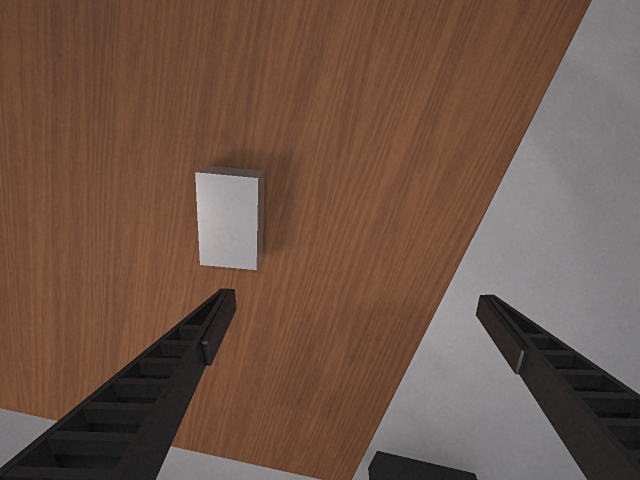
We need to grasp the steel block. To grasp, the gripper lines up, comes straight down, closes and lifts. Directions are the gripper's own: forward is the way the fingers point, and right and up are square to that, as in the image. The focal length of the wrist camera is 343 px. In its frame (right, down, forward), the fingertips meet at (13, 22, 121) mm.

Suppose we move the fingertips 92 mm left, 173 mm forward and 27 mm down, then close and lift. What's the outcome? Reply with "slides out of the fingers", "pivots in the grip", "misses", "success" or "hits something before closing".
success

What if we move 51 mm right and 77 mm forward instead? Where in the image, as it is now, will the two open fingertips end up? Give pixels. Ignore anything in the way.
(361, 226) and (515, 229)

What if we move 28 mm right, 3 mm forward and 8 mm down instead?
(314, 314) and (547, 320)

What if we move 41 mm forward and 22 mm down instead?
(261, 292) and (435, 296)

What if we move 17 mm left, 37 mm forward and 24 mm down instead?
(224, 299) and (401, 303)

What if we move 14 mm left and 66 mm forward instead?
(241, 232) and (401, 235)

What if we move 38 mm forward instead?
(257, 254) and (443, 257)

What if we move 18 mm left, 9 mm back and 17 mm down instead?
(184, 352) and (426, 359)

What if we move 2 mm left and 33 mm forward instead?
(251, 259) and (444, 262)
